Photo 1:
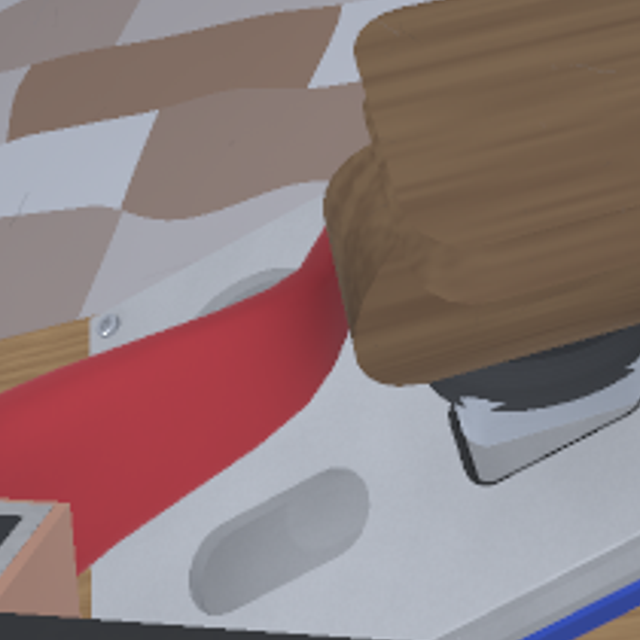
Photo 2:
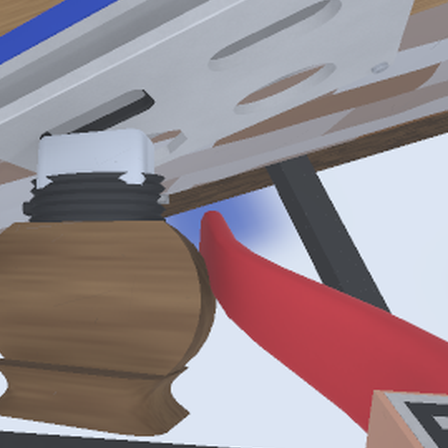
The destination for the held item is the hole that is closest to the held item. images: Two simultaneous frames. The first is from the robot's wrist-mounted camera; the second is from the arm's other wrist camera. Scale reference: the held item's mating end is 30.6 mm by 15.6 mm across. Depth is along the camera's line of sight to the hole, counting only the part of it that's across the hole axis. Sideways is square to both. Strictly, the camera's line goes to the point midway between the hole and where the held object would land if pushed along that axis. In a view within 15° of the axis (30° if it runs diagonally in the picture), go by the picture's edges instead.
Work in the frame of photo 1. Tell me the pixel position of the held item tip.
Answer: [545, 383]
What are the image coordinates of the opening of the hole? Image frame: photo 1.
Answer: [543, 401]
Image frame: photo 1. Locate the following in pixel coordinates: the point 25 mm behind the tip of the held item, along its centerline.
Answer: [547, 295]
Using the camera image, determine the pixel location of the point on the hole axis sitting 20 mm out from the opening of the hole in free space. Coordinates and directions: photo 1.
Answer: [500, 346]
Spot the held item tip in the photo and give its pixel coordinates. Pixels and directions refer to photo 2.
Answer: [96, 140]
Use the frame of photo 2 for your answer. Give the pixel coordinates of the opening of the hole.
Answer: [97, 120]
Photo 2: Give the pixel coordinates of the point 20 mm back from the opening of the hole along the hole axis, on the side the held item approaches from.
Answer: [121, 185]
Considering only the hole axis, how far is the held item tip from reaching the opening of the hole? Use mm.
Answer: 5.3 mm
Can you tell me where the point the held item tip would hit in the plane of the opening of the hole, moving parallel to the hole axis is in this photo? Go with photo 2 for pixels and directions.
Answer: [90, 123]
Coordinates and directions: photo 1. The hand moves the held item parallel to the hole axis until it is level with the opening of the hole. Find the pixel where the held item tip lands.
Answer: [556, 397]
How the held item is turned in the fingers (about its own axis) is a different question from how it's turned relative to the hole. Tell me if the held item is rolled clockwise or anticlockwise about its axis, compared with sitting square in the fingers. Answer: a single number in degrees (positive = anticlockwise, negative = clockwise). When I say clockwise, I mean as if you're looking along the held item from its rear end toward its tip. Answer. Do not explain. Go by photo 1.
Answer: 20
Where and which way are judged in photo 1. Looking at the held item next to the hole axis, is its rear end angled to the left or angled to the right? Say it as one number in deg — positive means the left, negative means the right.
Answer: -19
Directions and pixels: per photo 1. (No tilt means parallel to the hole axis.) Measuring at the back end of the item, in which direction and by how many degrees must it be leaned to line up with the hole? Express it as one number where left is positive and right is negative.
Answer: +19°
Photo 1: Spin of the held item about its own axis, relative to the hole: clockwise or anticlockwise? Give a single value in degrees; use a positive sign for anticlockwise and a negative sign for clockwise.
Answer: -2
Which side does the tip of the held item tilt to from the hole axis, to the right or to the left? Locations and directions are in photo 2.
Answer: right
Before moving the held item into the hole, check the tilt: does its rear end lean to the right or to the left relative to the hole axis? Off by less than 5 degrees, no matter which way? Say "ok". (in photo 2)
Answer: left
